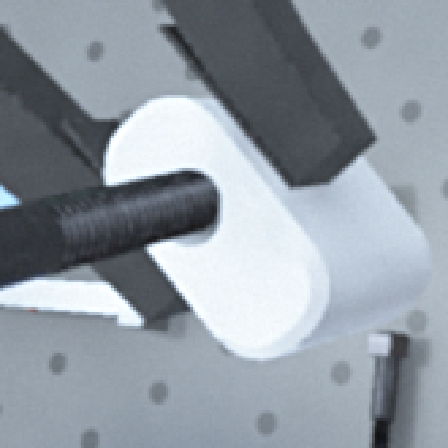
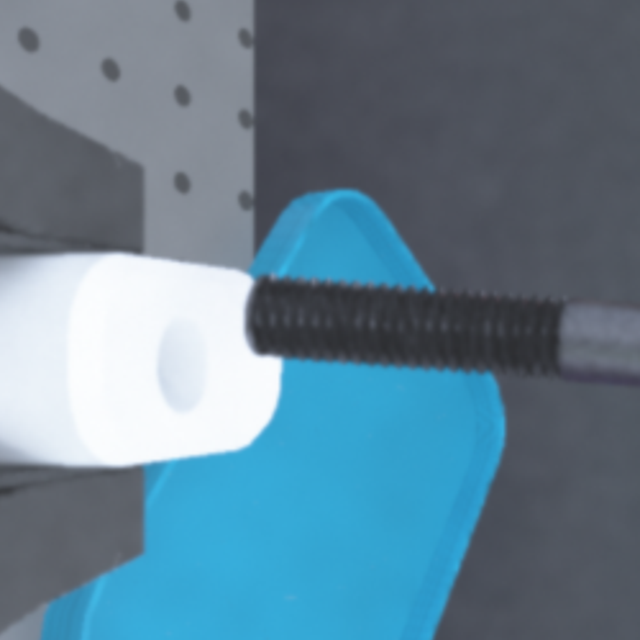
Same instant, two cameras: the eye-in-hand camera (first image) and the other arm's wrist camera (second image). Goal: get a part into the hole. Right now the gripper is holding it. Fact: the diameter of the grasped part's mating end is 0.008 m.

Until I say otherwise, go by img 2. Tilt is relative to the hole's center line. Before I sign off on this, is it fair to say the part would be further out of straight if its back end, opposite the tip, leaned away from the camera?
Yes
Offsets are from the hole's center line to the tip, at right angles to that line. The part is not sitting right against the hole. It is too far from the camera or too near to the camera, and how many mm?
Too far from the camera, by 1.7 mm.
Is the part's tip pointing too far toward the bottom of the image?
No
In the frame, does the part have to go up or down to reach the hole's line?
It has to go down in the frame.
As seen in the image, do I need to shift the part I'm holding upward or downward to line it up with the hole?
downward
